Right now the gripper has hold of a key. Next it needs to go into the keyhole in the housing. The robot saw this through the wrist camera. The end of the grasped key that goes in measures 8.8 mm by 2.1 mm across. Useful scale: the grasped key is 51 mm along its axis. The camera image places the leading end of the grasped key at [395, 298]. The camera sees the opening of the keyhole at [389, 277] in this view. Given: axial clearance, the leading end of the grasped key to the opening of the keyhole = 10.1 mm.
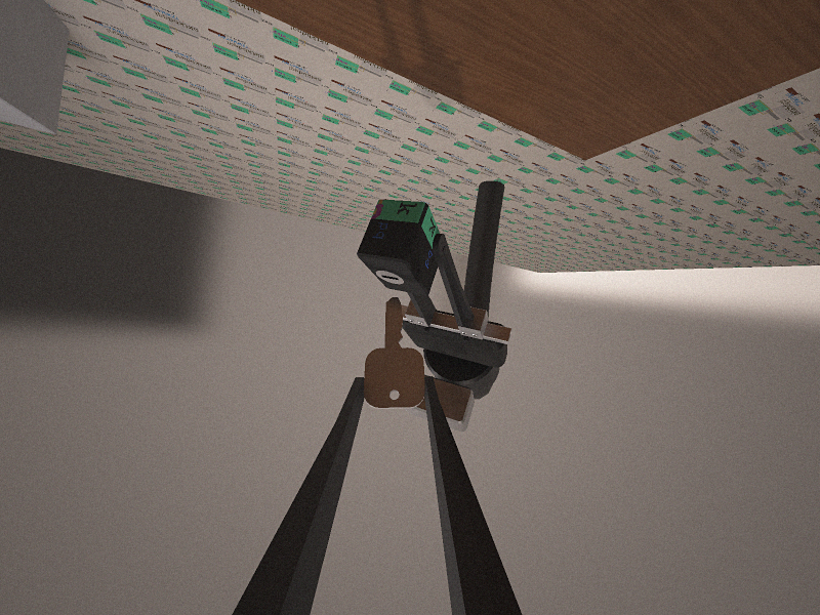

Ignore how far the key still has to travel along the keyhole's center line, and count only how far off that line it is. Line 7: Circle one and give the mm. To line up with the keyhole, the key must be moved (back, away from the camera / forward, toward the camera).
Back, away from the camera, 3.2 mm
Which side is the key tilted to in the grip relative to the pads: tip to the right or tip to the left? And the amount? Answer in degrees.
0.0°
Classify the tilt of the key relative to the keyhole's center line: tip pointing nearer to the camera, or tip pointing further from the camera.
Further
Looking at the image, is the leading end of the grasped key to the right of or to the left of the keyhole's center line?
Right
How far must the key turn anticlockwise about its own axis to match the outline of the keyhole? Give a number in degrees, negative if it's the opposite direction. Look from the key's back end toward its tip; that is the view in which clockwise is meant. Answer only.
18.2
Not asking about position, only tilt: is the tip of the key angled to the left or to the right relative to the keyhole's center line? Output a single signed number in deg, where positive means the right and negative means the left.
-16.4
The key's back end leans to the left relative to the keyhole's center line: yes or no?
No
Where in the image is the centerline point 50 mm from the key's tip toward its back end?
[394, 404]
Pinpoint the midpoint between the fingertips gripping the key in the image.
[394, 384]
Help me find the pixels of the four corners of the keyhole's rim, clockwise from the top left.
[380, 274], [397, 277], [399, 280], [382, 277]
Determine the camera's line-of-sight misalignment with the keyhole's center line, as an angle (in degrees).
71.0°
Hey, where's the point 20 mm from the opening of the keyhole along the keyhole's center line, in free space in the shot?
[376, 314]
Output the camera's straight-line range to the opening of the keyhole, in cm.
15.6 cm
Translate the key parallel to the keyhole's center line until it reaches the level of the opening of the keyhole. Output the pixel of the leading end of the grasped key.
[401, 279]
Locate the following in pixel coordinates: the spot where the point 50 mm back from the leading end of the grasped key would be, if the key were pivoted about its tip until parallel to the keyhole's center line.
[358, 400]
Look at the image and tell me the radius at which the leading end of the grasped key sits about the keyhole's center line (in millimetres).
6.7 mm
